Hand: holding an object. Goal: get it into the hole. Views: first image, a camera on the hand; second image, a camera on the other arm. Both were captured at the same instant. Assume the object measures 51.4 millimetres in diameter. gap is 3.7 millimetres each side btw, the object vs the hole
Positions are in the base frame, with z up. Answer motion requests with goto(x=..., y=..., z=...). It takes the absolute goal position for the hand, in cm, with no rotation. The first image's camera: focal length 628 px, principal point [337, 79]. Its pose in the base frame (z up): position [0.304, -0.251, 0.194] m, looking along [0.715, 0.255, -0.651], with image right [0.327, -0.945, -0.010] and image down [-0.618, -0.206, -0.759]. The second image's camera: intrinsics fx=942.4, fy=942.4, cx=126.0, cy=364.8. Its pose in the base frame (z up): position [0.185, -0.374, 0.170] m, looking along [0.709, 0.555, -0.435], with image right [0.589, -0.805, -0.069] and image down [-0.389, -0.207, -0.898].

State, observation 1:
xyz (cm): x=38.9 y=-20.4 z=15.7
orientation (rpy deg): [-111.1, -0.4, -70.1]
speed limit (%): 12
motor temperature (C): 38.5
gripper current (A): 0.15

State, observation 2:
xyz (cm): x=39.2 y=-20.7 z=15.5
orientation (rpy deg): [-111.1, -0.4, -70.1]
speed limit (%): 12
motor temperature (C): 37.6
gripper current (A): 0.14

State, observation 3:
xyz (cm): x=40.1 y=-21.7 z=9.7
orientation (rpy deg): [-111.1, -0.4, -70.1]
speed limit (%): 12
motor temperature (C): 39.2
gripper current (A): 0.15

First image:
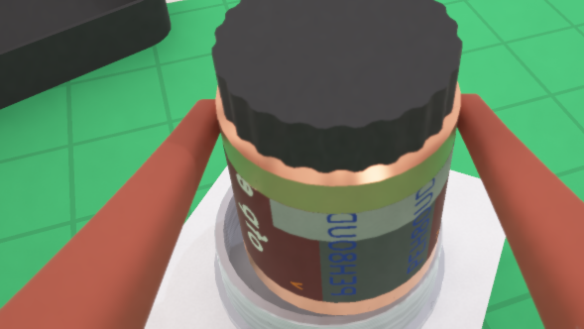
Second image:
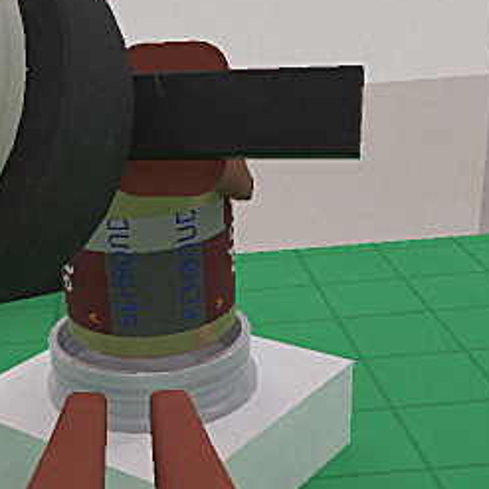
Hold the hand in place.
goto(x=40.1, y=-21.7, z=9.7)
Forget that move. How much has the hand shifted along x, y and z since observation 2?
x=0.9 y=-1.0 z=-5.8
